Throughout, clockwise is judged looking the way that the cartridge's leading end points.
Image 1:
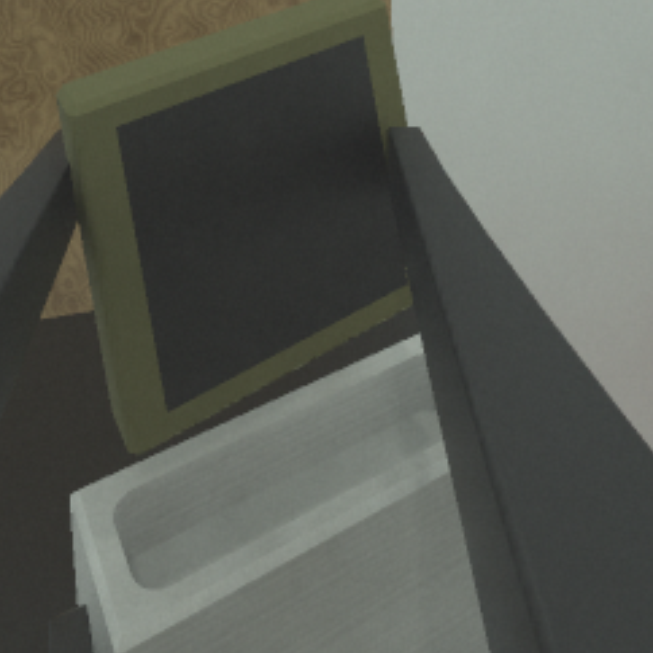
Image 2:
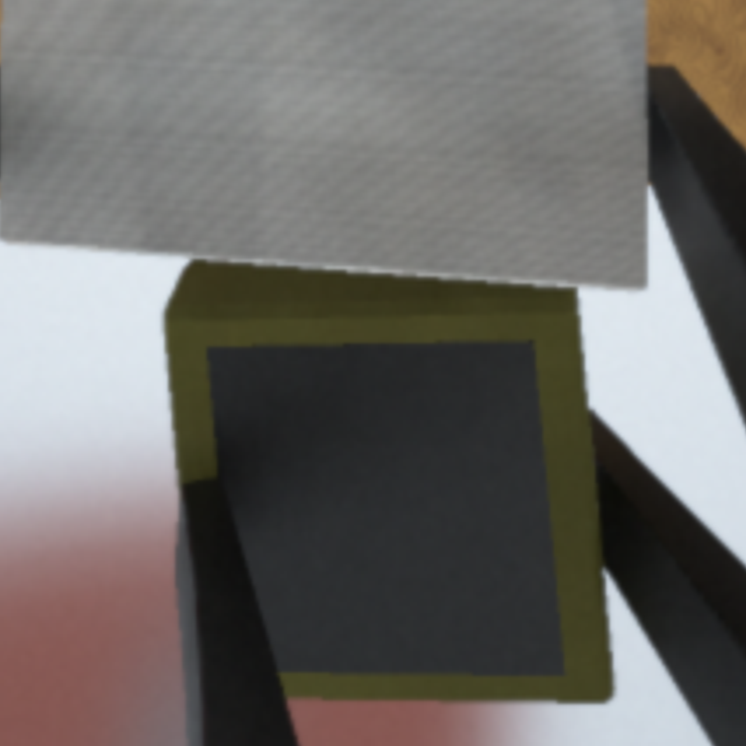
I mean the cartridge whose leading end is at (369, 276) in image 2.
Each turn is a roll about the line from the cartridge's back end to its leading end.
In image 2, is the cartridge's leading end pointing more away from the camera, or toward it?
Toward
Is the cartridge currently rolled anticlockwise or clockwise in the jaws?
Anticlockwise
